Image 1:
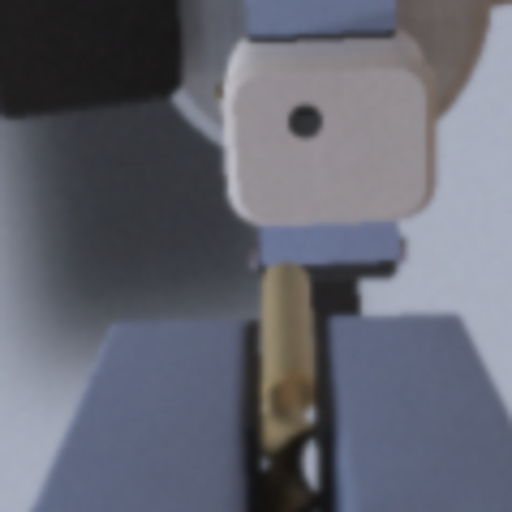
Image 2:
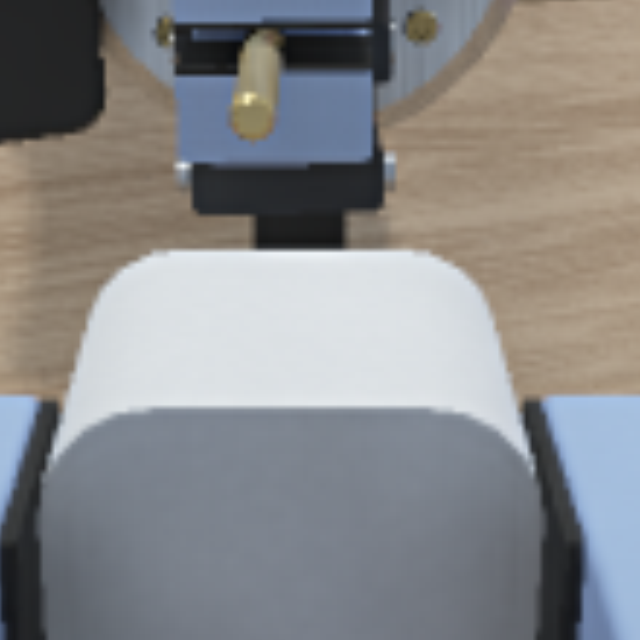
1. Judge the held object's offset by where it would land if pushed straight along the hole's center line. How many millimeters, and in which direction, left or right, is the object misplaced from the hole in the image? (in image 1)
1.9 mm, left

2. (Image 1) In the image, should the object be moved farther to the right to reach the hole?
Yes

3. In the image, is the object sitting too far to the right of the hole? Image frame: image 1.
No
